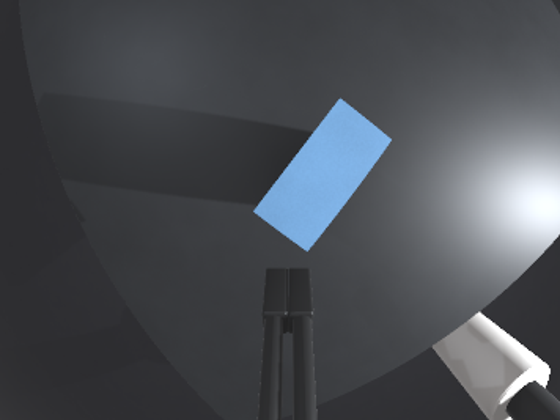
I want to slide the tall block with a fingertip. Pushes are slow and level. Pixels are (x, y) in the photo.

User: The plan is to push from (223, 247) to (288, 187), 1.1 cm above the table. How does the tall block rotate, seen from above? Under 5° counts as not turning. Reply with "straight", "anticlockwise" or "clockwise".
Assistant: straight
